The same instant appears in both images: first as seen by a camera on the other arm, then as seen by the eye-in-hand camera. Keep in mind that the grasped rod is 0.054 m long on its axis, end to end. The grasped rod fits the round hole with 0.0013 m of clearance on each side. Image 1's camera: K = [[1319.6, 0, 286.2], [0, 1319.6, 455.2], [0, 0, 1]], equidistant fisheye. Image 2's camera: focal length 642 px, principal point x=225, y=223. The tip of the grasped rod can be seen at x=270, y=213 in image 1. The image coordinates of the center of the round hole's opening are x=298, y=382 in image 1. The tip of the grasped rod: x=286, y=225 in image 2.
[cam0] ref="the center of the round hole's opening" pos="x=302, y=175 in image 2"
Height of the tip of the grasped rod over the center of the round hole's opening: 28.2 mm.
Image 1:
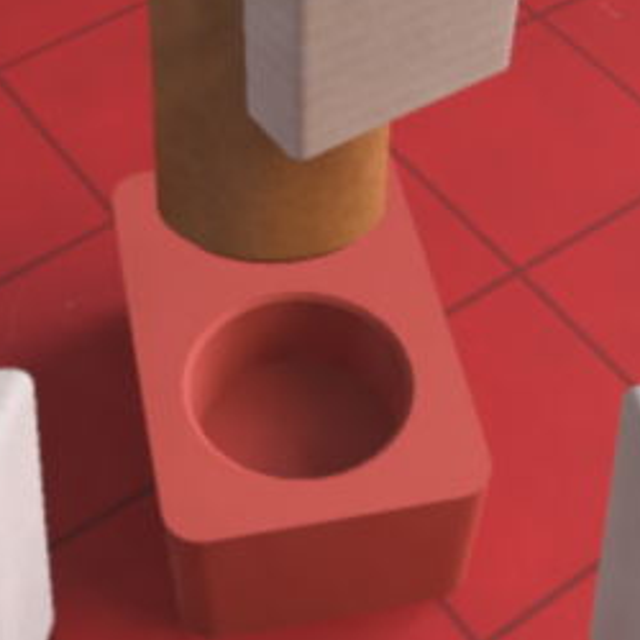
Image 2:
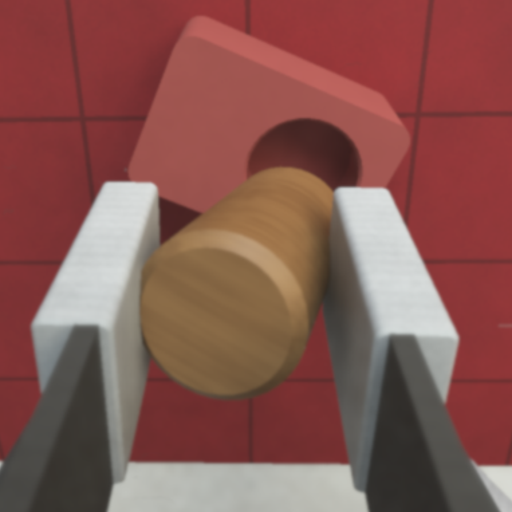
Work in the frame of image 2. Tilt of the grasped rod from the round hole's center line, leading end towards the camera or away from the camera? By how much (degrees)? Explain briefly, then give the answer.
Leading end at x=286, y=225
50 mm back along its center line: x=222, y=311
If it were straight, that would be at x=303, y=374
The difference has a component of 62.7 px towards the camera
At about 5.44 px/mm, that's 62.7 / 5.44 = 11.5 mm
Its back end leans asin(11.5 / 50) = 13° that way, so its leading end points away from the camera
Answer: 13° away
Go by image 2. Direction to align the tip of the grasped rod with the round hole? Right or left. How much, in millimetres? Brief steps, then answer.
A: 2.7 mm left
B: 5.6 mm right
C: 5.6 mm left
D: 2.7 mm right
Leading end at x=286, y=225, round hole at x=302, y=175
Gap along the axis ≈ 28.2 mm
Pushed straight in, it lands at x=280, y=176
Its miss has a component of 21.7 px left
Scale that way ≈ 3.88 px/mm
Offset = 21.7 / 3.88 = 5.6 mm
Answer: B
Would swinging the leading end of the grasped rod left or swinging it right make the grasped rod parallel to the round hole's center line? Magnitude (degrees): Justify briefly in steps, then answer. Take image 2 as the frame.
Leading end at x=286, y=225
50 mm back along its center line: x=222, y=311
If it were straight, that would be at x=303, y=374
The difference has a component of 69.2 px left
At about 6.66 px/mm, that's 69.2 / 6.66 = 10.4 mm
Its back end leans asin(10.4 / 50) = 12° that way, so its leading end points right
Answer: 12° left
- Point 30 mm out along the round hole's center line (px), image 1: x=299, y=232
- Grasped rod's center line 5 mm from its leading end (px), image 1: x=270, y=176
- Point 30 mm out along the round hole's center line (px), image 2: x=312, y=227
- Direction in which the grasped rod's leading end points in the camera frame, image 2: [0.28, -0.26, 0.93]
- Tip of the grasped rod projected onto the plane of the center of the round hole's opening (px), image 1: x=273, y=354
